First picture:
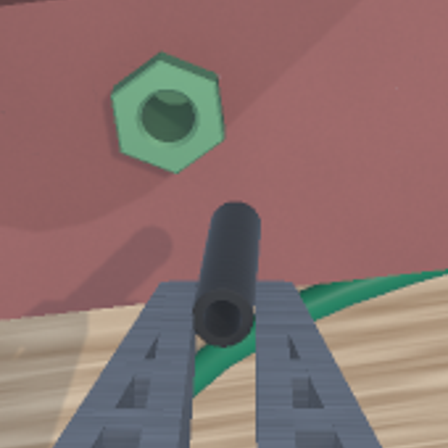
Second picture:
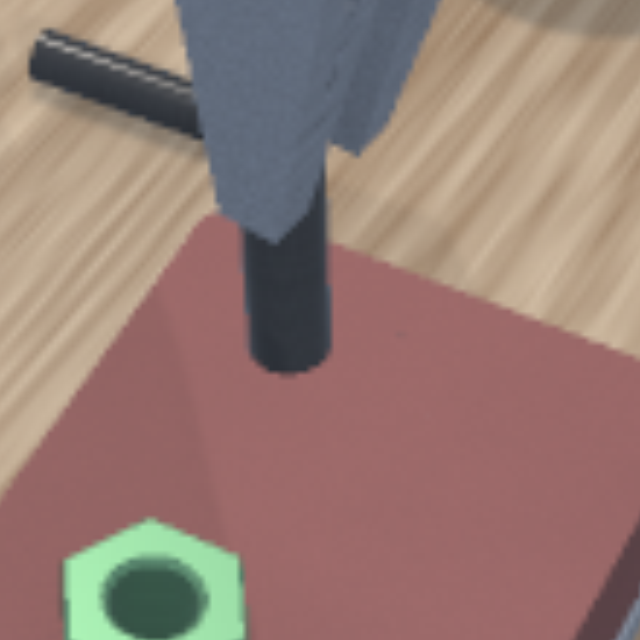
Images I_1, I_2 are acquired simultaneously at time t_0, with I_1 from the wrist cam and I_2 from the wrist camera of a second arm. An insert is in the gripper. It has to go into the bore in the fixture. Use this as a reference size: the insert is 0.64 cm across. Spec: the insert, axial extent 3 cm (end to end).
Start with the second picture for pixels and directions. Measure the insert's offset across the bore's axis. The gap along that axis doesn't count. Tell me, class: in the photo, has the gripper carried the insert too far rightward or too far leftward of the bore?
It has carried it too far rightward.
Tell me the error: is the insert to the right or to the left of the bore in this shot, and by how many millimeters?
To the right, 9.1 millimeters
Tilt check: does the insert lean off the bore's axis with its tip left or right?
Right
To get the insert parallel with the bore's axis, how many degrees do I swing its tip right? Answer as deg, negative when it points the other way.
-6
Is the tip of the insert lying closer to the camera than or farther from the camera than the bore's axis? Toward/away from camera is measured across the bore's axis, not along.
Farther
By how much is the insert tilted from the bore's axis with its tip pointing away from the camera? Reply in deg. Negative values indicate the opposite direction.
-1
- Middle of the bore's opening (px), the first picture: [167, 119]
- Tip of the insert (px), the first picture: [235, 225]
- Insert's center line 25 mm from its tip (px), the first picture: [224, 301]
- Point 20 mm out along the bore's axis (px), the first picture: [157, 171]
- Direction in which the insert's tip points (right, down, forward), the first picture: [0.03, -0.21, 0.98]
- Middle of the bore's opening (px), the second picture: [154, 598]
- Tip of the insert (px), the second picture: [289, 343]
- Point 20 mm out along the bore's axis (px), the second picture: [162, 451]
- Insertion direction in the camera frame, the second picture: [0.08, 0.60, 0.80]
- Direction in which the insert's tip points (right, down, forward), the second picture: [0.18, 0.62, 0.76]
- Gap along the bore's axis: 26.6 mm
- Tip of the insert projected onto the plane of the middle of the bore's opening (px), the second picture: [267, 546]
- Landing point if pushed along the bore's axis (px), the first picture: [238, 149]
